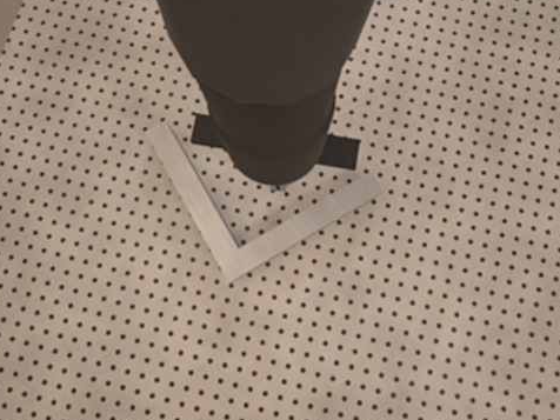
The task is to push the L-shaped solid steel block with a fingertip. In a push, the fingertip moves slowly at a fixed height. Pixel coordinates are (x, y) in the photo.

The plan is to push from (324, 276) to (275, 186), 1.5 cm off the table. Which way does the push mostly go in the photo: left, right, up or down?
up

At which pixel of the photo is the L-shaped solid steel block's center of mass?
(250, 210)

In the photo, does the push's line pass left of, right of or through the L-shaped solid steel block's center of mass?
Right of it

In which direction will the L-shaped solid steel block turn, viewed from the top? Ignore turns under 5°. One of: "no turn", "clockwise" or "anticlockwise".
anticlockwise
